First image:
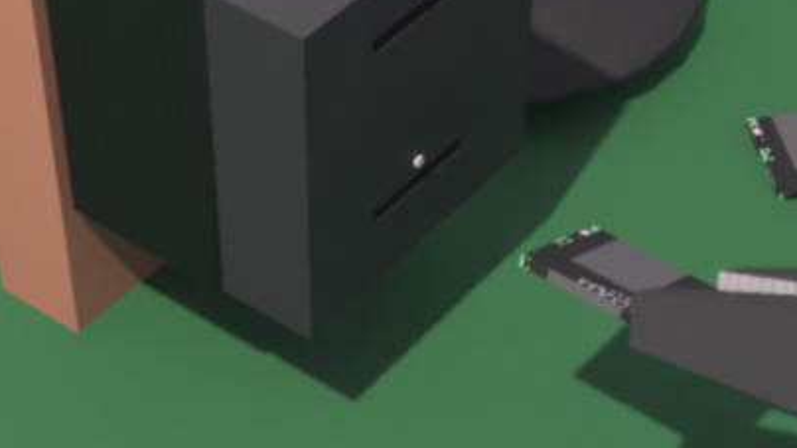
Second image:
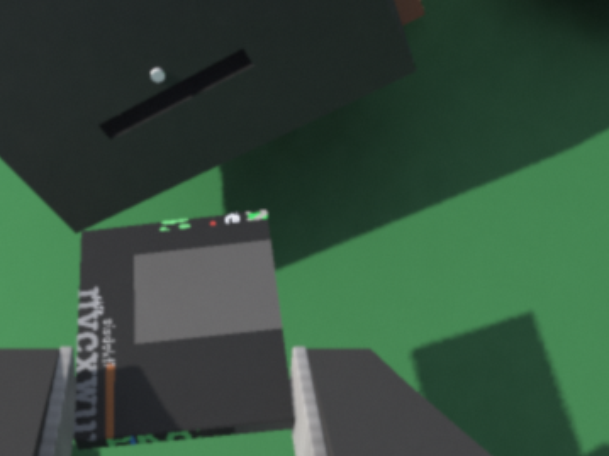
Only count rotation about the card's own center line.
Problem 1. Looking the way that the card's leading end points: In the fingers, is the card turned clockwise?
No

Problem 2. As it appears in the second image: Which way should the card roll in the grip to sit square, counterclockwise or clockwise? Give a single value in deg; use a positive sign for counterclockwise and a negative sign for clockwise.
-7

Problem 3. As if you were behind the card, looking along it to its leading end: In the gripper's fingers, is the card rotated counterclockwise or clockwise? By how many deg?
7 degrees counterclockwise
